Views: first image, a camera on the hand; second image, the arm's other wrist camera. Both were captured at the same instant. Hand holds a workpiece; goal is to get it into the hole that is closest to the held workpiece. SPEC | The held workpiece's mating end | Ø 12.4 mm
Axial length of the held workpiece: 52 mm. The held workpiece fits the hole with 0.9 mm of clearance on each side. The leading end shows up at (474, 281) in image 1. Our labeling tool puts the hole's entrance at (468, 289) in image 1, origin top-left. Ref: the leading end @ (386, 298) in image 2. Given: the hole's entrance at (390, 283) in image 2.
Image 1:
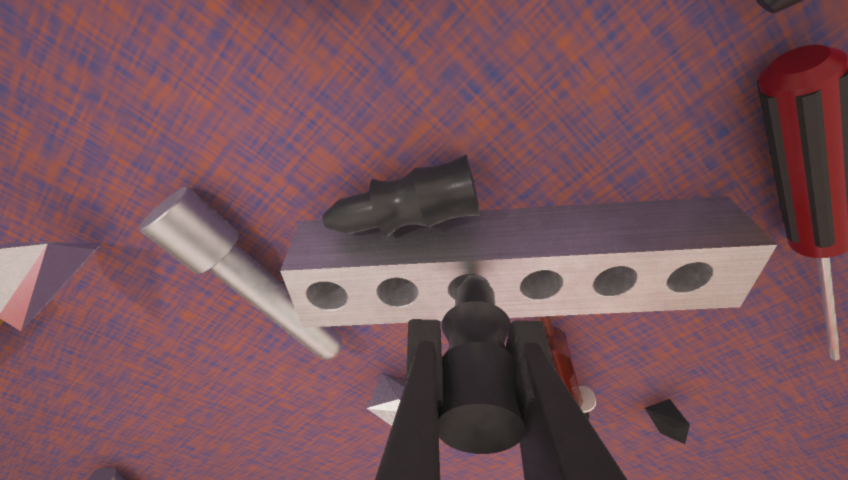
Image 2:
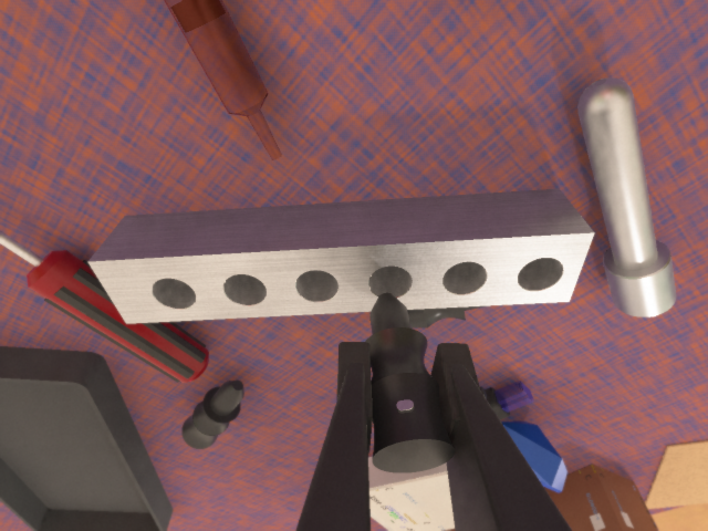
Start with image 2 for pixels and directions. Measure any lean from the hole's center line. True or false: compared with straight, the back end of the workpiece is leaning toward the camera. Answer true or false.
false

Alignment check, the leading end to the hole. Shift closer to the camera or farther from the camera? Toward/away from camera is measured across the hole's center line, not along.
Closer

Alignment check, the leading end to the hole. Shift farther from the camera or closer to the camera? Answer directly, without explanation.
Closer

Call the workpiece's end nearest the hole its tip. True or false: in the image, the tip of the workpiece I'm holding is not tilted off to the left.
False

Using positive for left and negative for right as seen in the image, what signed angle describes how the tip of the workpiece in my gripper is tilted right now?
4°

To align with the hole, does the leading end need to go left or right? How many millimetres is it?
1.9 mm right

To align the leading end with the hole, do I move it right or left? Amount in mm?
1.9 mm right
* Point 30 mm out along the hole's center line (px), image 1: (477, 365)
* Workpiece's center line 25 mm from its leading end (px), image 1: (476, 339)
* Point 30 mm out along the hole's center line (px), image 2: (397, 356)
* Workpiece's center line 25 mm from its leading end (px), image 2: (397, 362)
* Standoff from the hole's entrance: 1.7 mm
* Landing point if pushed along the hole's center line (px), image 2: (385, 295)
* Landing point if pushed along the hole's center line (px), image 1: (473, 277)
